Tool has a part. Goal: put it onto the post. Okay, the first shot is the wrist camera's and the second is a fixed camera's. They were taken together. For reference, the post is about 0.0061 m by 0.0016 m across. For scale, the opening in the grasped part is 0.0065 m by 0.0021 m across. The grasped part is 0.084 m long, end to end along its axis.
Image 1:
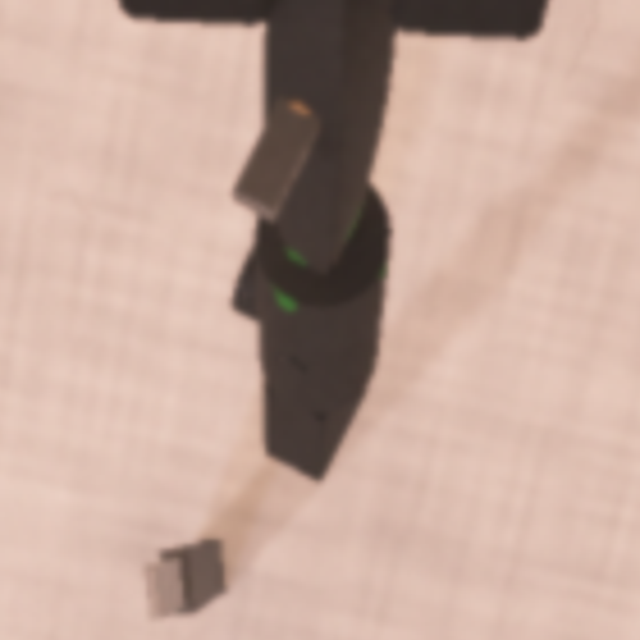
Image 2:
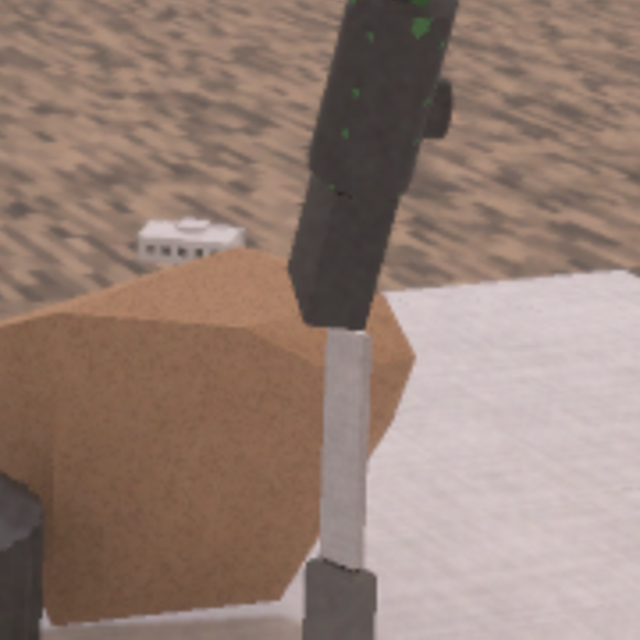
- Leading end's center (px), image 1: (316, 421)
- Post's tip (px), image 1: (153, 592)
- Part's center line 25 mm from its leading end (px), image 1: (320, 312)
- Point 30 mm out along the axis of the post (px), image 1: (121, 606)
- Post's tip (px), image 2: (349, 328)
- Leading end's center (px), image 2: (324, 300)
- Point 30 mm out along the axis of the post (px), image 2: (357, 81)
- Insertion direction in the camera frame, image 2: [-0.03, 1.00, 0.04]
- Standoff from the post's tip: 10 mm
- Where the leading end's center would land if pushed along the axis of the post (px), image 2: (321, 393)
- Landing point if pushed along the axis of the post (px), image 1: (317, 426)

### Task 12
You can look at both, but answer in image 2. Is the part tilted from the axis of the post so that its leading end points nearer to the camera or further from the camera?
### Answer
Further

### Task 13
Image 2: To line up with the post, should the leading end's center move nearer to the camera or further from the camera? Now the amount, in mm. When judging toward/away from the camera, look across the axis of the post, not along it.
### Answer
26 mm further

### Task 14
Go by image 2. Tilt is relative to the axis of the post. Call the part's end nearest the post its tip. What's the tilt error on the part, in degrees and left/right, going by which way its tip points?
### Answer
11° left

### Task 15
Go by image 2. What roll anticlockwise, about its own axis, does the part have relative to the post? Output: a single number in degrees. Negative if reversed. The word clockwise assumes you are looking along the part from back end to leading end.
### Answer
-32

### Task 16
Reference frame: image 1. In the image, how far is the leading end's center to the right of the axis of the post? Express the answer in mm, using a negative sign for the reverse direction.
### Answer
19

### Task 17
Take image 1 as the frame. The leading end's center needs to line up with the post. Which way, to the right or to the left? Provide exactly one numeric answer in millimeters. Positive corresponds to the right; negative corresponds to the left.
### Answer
-19

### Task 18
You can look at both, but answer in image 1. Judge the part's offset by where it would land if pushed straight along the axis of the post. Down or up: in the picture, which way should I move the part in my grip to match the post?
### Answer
down

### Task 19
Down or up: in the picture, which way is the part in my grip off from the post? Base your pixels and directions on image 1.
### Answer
up
